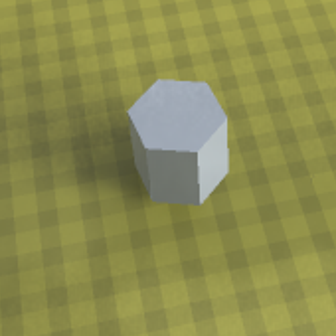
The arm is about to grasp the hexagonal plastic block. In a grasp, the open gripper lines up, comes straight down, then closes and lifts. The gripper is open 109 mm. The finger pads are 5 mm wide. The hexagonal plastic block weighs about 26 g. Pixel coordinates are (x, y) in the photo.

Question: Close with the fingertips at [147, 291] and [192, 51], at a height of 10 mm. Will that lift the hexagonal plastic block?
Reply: Yes.
